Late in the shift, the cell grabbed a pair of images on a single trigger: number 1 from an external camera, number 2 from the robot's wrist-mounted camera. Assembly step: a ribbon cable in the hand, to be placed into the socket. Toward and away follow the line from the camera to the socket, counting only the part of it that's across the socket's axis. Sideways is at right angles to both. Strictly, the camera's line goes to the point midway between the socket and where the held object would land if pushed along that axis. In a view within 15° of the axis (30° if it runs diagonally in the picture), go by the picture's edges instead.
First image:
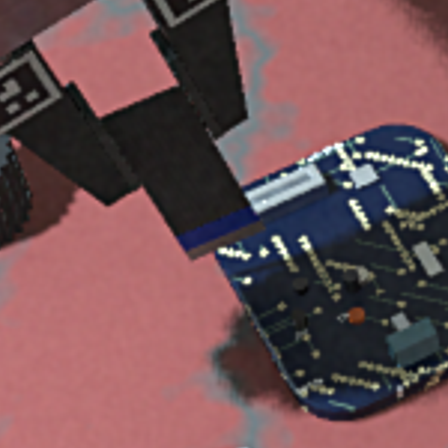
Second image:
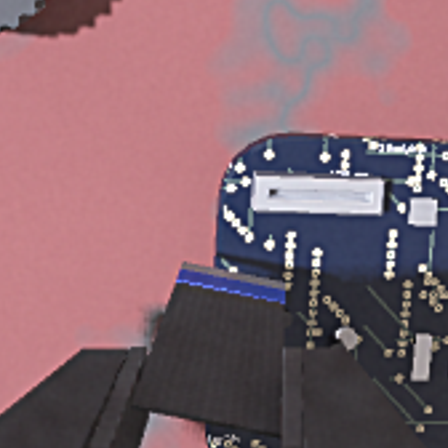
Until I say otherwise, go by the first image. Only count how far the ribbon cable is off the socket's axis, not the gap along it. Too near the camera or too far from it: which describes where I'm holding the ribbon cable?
Too near the camera.
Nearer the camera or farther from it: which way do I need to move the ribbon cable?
Farther from it.
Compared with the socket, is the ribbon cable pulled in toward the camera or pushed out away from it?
Pulled in
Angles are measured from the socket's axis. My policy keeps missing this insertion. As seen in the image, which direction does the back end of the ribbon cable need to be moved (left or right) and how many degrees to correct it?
Right, 8.9 degrees
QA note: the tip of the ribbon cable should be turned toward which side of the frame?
Left
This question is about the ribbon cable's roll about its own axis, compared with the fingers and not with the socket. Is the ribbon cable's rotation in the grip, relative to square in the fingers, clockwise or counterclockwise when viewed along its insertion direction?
Clockwise
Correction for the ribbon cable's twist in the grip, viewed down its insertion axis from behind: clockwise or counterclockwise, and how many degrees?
Counterclockwise 11.9°
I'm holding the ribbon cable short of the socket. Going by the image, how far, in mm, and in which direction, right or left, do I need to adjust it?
12 mm, right
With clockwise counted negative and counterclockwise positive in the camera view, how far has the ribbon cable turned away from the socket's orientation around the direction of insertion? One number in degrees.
-8.2°
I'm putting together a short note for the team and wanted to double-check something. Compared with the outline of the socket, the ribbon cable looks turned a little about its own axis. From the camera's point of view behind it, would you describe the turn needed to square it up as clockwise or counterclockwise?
Counterclockwise
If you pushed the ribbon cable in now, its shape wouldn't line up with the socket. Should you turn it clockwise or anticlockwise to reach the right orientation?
Turn it anticlockwise.
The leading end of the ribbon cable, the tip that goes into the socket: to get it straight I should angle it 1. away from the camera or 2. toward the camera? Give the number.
2
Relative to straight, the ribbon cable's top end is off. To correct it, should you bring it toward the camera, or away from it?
away
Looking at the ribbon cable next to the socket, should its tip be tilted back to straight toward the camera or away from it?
Its tip should be tilted back toward the camera.
